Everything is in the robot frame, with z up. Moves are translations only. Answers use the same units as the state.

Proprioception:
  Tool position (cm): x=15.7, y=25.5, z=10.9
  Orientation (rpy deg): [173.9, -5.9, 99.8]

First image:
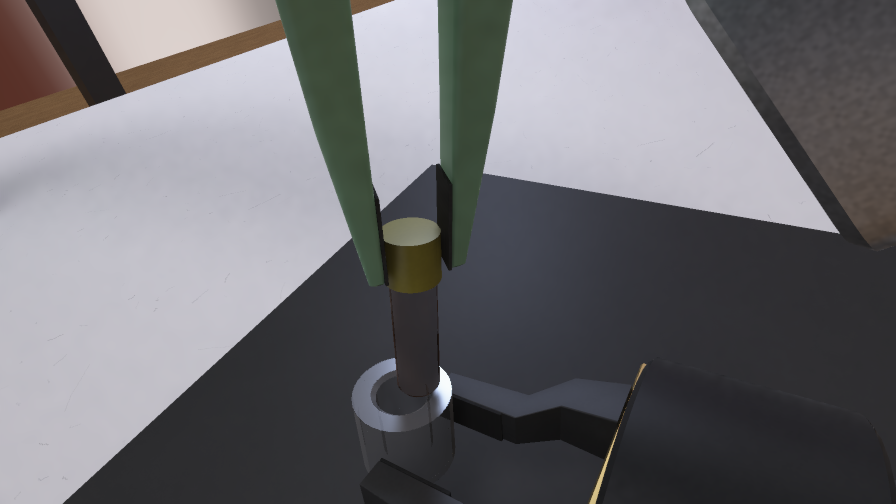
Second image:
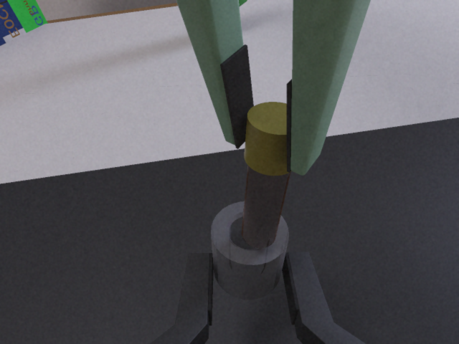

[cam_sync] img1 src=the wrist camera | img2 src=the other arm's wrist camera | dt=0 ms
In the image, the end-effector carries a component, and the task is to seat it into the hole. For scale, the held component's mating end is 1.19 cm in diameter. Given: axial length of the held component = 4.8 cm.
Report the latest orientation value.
[173.9, -5.9, 99.8]
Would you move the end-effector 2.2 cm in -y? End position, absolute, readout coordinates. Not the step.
x=15.7, y=23.3, z=10.9
